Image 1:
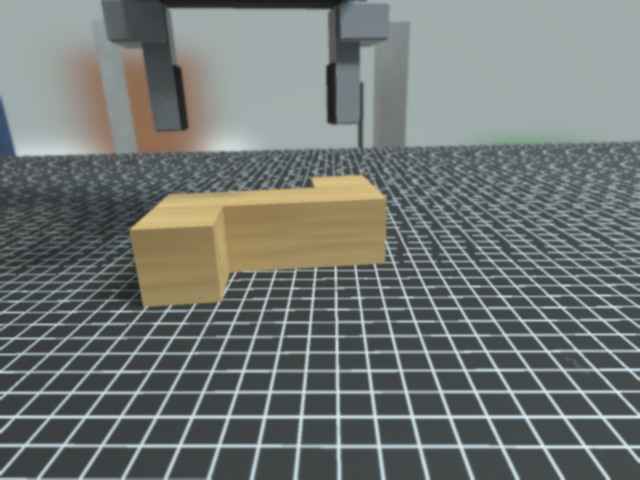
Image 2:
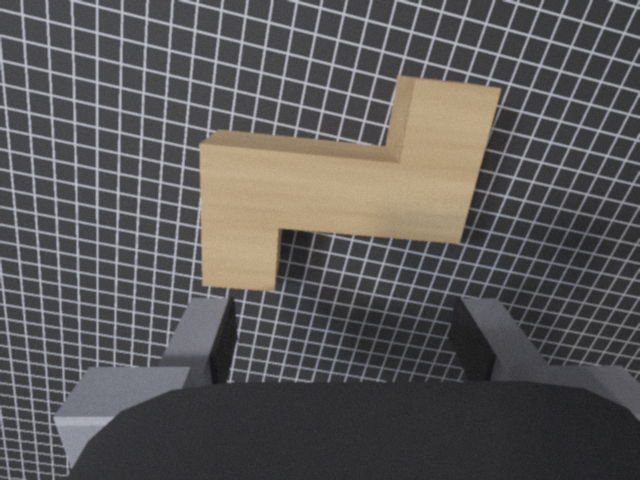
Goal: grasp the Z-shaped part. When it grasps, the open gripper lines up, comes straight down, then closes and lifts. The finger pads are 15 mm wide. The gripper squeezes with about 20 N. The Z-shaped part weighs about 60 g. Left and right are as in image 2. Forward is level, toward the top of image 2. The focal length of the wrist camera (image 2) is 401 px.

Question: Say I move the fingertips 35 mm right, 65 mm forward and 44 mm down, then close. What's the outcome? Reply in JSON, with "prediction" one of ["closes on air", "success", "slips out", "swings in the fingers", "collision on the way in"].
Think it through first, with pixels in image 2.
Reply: Open fingertips: (347, 77) and (538, 79)
Their height above the table: 9 mm
Way in: clear.
The fingers overlap it by 18 mm from their tips.
Width at the pads: 26 mm
Once gripped, the pads press on it head-on.
Weight: about 60 g
Center of mass: (335, 184), 48 mm horizontally from the middle of where it's gripped
The pads can hold that.
Answer: {"prediction": "success"}

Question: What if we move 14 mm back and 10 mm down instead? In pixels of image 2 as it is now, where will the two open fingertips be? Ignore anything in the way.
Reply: (245, 333) and (436, 333)

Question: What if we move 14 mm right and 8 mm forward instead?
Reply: (282, 295) and (502, 295)

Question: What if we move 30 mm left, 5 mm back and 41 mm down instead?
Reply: (181, 267) and (343, 268)

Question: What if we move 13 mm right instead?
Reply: (279, 317) and (493, 317)

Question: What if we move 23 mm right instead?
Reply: (313, 317) and (526, 316)

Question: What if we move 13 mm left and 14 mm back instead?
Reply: (199, 354) and (405, 353)

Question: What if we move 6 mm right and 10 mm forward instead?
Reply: (253, 289) and (474, 289)
